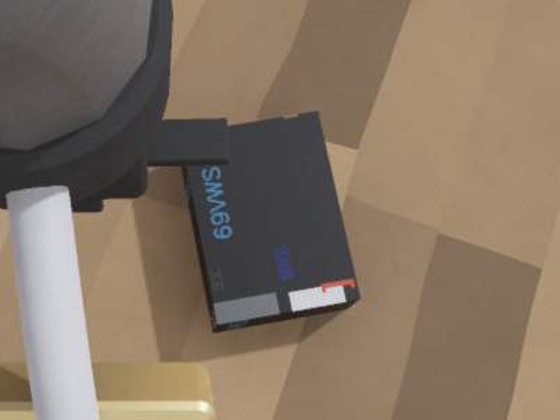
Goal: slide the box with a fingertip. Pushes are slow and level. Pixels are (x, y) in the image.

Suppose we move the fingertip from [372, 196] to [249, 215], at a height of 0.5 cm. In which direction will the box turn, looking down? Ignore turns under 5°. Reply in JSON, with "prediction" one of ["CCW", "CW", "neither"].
{"prediction": "CCW"}
